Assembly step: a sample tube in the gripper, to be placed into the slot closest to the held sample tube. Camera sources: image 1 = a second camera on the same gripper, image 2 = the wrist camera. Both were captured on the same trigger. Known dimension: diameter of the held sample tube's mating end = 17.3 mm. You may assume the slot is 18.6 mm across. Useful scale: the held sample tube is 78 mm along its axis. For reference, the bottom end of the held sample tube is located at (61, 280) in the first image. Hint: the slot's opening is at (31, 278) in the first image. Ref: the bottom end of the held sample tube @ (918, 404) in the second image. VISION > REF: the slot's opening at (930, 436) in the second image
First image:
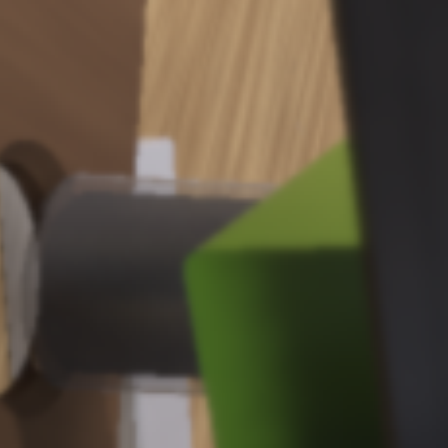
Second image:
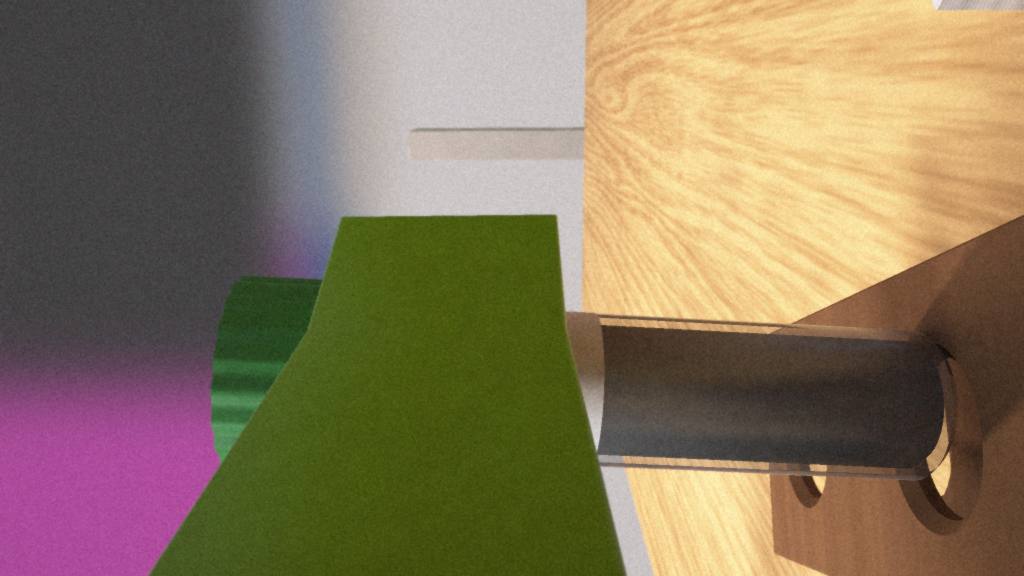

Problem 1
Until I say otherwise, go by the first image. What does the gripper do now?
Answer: Swing the sample tube's back end 5° up in the image, pivoting on its tip. Shift the sample tube 3.7 mm towards the camera. Then guide it straight in.
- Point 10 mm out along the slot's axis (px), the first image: (157, 274)
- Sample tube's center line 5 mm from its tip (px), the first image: (123, 283)
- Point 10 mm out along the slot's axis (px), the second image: (843, 436)
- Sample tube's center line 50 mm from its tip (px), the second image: (489, 383)
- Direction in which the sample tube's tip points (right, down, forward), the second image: [1.00, 0.06, 0.05]
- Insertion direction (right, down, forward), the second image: [1.00, 0.00, -0.01]
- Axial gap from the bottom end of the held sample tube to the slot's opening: 0.8 mm
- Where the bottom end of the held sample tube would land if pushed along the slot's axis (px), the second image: (925, 404)
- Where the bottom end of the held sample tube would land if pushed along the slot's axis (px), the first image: (51, 280)
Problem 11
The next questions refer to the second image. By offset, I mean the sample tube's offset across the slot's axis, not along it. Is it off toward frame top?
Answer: Yes
